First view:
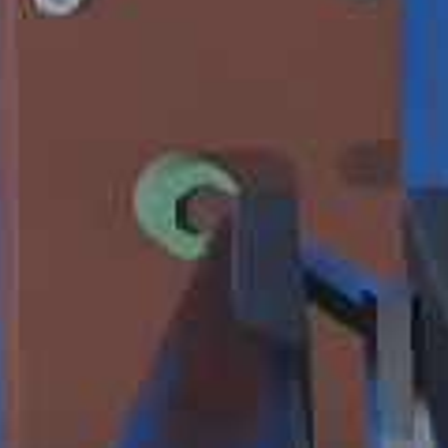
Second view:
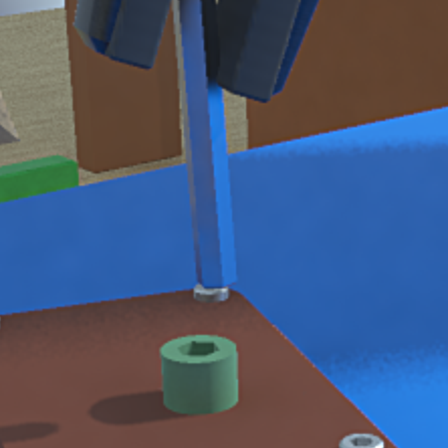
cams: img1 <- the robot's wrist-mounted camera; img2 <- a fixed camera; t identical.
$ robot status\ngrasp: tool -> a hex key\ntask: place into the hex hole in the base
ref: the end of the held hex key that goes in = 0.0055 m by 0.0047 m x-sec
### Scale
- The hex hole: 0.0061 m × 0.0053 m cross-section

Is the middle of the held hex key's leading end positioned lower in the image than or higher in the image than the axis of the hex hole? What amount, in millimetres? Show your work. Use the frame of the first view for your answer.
Tip at [207, 206], hex hole at [197, 211]
Gap along the axis ≈ 10.0 mm
Pushed straight in, it lands at [179, 186]
Its miss has a component of 26.3 px toward the top of the picture
Scale that way ≈ 9.05 px/mm
Offset = 26.3 / 9.05 = 2.9 mm
Final answer: 2.9 mm higher
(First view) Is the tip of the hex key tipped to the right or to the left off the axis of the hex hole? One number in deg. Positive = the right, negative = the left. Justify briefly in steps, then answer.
Tip at [207, 206]
30 mm back along its center line: [326, 279]
If it were straight, that would be at [314, 280]
The difference has a component of 12.4 px to the right
At about 10.26 px/mm, that's 12.4 / 10.26 = 1.2 mm
Its rear end leans asin(1.2 / 30) = 2° that way, so its tip points to the left
Final answer: -2
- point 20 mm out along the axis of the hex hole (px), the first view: [259, 255]
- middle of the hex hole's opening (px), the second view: [198, 348]
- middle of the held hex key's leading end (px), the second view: [217, 283]
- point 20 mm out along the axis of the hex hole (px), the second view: [191, 206]
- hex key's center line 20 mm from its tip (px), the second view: [204, 133]
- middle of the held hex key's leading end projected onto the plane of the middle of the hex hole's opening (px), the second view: [220, 353]
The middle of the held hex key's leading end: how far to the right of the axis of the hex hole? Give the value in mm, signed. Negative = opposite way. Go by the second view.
2.9
